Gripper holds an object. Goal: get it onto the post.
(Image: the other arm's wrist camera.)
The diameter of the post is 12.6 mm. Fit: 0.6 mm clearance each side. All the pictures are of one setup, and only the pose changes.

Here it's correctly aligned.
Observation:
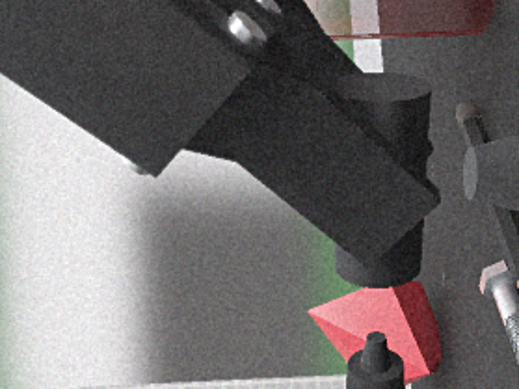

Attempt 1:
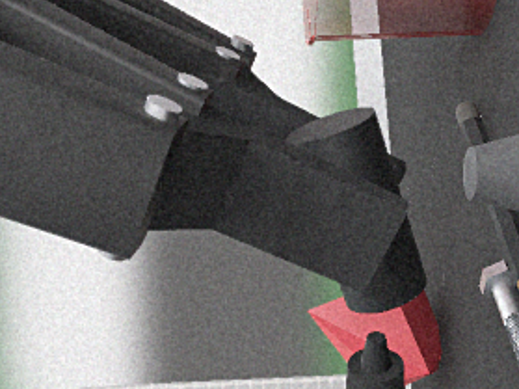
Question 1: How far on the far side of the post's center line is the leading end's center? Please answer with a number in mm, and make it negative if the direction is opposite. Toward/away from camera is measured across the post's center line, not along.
0.7
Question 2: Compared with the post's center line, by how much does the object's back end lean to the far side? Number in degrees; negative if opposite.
5.1
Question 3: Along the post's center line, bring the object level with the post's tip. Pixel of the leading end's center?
x=385, y=335
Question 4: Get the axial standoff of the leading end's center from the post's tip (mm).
9.9

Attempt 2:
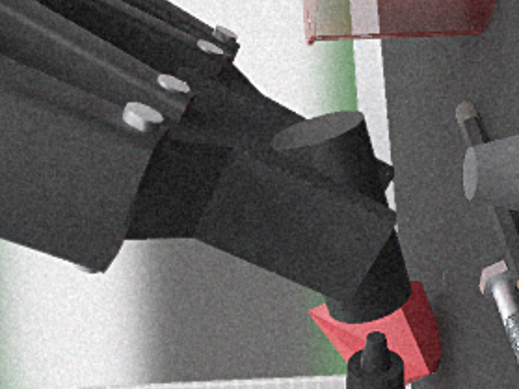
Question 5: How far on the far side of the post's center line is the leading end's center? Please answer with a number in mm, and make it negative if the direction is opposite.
-3.2
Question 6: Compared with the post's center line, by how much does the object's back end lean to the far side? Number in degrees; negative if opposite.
2.8
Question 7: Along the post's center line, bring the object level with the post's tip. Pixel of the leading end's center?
x=369, y=346
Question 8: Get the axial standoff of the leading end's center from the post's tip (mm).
10.4

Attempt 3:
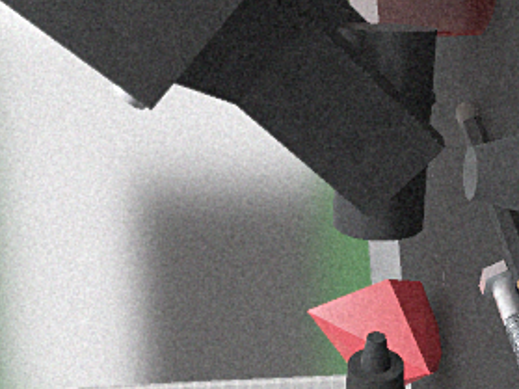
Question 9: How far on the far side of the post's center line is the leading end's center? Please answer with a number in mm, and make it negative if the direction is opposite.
0.0
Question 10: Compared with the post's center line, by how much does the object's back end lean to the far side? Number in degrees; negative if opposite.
7.6
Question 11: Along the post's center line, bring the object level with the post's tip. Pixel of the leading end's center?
x=375, y=336
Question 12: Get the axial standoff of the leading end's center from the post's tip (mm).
24.0

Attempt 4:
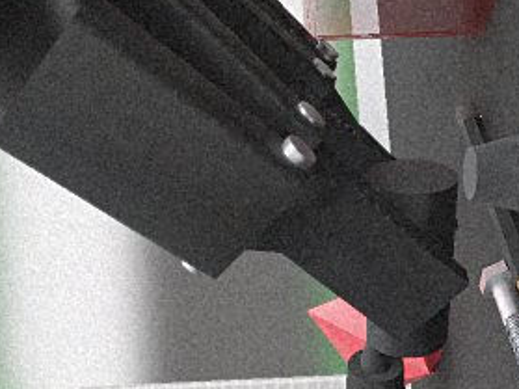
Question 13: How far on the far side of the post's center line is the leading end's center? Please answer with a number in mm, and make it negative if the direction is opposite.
0.5
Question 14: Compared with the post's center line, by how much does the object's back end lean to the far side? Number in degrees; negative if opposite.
0.9
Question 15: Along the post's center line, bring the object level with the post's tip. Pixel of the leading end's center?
x=406, y=336
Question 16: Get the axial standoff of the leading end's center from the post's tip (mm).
0.3

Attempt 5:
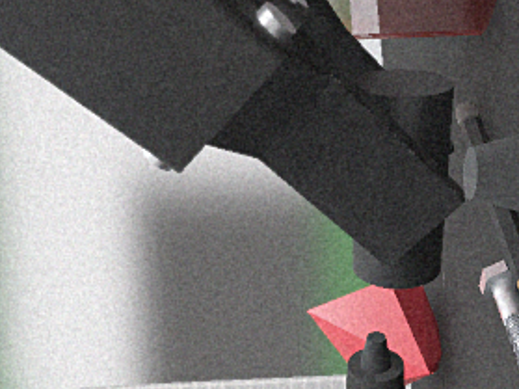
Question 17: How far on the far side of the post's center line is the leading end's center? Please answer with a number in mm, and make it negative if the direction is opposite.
-2.1
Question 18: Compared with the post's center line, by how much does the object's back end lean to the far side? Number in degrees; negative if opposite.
1.0
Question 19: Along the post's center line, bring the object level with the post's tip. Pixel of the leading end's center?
x=393, y=343
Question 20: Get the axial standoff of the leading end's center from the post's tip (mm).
16.8

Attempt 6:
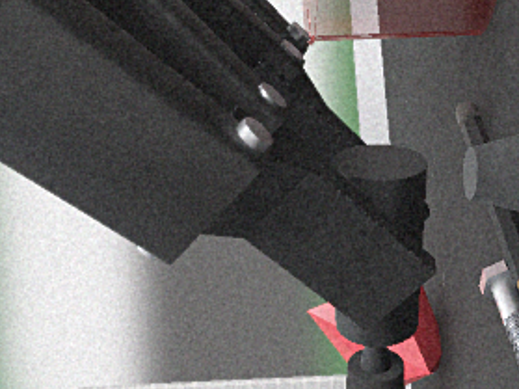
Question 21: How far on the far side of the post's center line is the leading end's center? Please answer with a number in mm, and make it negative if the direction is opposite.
-0.1
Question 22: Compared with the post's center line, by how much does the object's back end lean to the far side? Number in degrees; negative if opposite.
-0.2
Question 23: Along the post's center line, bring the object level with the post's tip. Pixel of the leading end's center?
x=376, y=337
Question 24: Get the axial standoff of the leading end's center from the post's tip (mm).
3.2

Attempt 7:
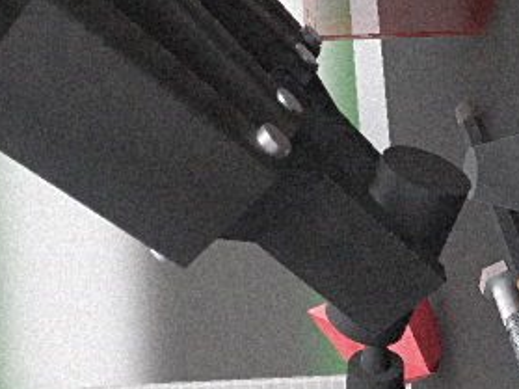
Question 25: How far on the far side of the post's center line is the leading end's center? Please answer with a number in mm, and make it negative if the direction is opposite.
-0.2
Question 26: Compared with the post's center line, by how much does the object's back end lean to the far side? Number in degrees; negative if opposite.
-2.3
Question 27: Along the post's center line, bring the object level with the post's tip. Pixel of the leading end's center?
x=364, y=337
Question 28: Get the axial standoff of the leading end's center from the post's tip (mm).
4.0
